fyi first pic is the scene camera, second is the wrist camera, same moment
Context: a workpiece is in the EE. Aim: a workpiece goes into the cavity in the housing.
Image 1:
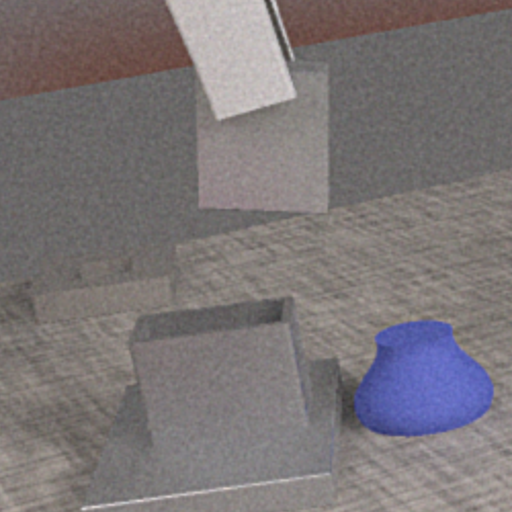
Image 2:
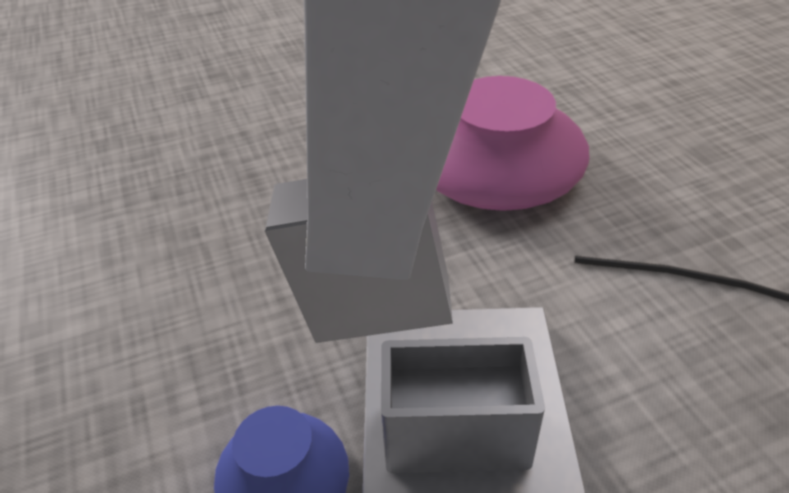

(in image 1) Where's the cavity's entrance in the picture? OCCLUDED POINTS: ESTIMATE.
[212, 319]

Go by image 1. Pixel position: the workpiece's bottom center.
[265, 205]

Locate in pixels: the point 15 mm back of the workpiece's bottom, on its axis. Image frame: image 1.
[264, 152]

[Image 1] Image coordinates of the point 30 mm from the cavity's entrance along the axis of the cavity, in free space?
[191, 218]

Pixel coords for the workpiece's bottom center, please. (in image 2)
[383, 310]

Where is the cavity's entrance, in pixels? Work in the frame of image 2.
[459, 374]

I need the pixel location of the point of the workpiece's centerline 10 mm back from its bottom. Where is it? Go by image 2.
[375, 284]

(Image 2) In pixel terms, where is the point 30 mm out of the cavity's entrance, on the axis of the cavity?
[463, 306]

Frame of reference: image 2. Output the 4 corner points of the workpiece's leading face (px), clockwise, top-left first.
[322, 299], [446, 280], [450, 323], [318, 342]

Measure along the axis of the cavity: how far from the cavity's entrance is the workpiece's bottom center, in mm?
31 mm

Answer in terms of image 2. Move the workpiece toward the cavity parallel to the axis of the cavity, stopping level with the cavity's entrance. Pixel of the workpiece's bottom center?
[388, 381]

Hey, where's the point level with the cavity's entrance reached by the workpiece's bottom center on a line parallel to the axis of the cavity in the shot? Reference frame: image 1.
[285, 308]

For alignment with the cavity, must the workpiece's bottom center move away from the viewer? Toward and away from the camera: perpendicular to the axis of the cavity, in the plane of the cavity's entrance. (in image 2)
yes

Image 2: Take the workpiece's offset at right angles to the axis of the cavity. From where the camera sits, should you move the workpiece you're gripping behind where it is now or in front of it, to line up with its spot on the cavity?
Behind

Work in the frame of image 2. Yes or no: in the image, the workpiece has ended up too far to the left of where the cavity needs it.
Yes

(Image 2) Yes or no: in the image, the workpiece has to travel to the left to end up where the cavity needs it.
No

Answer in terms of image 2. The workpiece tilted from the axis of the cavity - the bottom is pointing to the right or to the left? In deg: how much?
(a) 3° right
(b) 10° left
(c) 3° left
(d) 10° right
d

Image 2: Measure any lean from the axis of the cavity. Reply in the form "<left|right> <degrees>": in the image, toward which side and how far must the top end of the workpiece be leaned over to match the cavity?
right 10

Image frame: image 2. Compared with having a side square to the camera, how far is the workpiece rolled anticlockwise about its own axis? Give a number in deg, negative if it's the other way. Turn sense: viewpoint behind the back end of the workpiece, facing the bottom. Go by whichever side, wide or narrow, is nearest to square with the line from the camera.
-14

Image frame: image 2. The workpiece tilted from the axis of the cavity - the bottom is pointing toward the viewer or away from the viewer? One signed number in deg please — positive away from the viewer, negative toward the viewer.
0

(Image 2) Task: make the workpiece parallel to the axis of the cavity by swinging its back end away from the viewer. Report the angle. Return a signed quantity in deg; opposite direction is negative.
0

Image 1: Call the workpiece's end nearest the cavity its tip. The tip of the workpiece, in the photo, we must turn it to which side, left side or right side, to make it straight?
right

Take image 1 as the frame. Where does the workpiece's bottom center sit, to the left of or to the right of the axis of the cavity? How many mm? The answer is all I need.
21 mm right

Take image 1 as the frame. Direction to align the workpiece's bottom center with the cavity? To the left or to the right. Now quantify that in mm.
21 mm left
